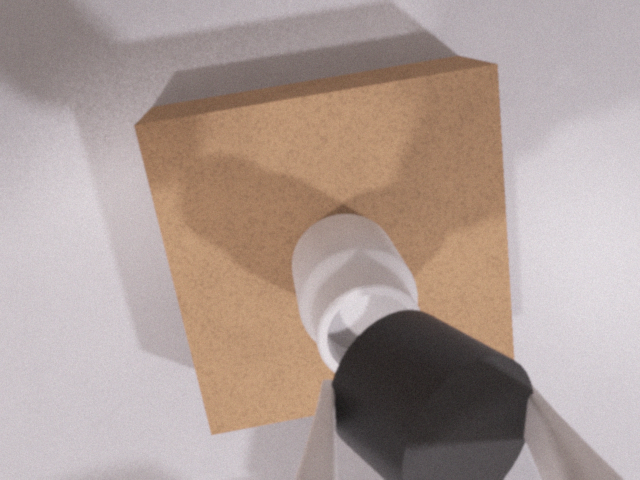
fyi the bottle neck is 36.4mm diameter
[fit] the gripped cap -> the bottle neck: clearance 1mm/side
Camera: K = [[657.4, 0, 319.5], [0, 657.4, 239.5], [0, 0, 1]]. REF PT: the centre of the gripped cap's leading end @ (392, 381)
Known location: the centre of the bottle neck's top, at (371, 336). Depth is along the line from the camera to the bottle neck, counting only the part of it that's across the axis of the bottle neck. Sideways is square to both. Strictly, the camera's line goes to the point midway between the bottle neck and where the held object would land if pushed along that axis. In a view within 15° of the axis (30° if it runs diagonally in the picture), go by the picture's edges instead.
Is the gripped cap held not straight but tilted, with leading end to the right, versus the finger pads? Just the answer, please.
No

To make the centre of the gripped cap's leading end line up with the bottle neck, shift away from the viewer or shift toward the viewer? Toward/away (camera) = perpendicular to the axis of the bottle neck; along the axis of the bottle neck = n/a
Away

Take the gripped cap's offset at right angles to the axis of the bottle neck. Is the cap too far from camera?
No

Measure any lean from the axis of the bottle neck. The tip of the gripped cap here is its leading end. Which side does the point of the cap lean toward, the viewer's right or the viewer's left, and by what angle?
The viewer's left, 24.2°

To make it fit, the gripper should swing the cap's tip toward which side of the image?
Right
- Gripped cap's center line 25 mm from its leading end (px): (457, 427)
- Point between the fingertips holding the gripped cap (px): (423, 394)
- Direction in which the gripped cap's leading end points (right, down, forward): [-0.53, -0.27, 0.81]
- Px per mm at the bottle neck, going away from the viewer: 2.7

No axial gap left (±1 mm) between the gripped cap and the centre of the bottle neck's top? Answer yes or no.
No
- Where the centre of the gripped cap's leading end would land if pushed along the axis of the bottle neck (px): (366, 314)
